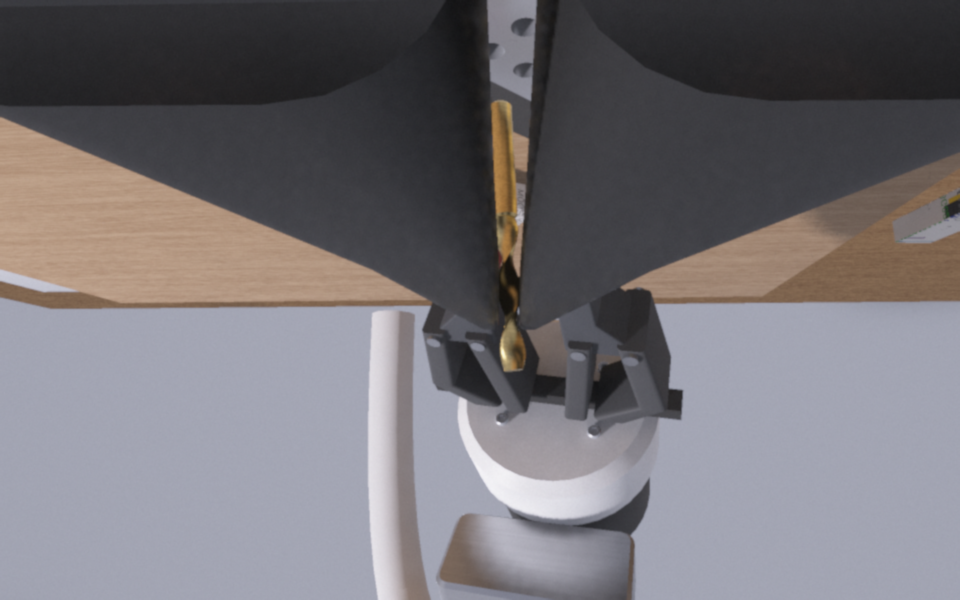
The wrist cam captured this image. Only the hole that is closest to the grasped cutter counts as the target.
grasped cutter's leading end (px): (499, 105)
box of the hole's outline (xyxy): [477, 42, 504, 59]
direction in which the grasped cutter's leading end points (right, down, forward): [-0.04, -0.98, 0.21]
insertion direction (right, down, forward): [0.02, -0.98, 0.20]
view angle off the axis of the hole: 55.5 degrees
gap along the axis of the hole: 14.6 mm
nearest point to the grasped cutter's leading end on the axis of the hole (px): (490, 106)
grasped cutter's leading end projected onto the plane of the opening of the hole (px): (500, 49)
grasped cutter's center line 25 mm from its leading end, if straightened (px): (498, 206)

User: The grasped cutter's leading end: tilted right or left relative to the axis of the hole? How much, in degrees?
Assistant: 3.5 degrees left

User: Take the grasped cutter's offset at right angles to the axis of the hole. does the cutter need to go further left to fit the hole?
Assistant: yes

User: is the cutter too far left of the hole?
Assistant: no

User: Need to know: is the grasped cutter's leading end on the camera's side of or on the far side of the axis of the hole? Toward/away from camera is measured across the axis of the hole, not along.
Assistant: camera's side
